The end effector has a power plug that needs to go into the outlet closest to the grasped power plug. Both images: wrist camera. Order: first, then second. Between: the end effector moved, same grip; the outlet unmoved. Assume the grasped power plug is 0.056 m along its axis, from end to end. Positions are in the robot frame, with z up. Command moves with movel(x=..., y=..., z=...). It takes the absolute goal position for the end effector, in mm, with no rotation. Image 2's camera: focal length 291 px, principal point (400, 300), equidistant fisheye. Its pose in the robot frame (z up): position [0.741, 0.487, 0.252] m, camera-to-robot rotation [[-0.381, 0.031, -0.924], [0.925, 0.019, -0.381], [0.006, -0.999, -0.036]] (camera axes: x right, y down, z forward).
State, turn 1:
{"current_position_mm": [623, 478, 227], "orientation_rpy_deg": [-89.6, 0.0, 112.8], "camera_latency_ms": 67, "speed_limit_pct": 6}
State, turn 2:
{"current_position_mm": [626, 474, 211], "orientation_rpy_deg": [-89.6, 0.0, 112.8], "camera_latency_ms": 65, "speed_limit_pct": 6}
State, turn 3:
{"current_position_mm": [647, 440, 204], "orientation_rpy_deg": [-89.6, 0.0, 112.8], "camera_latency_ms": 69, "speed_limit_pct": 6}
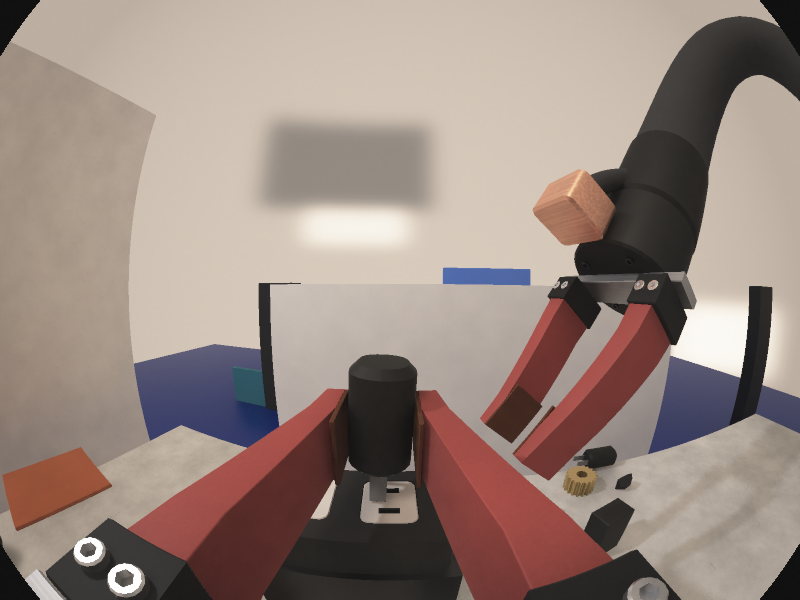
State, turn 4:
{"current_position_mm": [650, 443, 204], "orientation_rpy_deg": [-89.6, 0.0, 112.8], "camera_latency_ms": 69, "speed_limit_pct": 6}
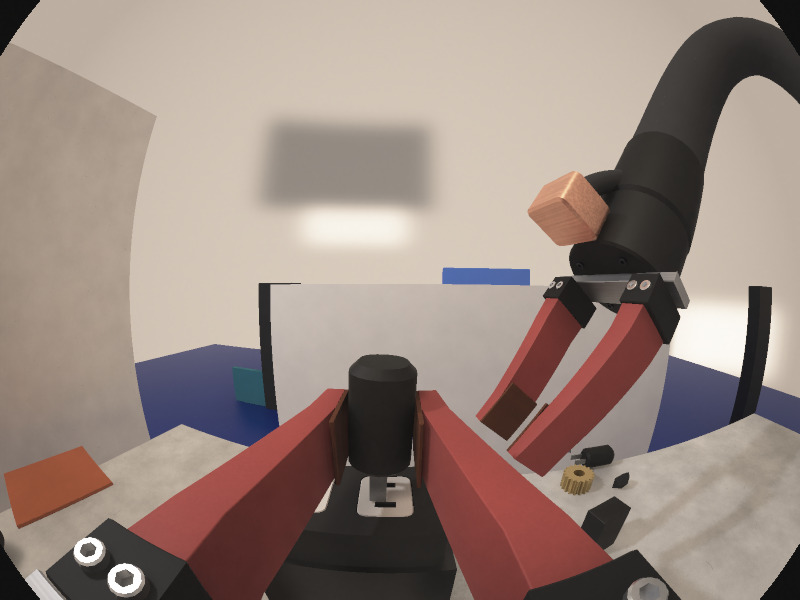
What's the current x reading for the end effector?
650
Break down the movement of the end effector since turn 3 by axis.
[3, 3, 0]
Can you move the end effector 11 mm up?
movel(x=650, y=443, z=215)
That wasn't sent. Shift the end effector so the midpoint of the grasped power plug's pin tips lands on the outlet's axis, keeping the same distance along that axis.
movel(x=651, y=446, z=204)
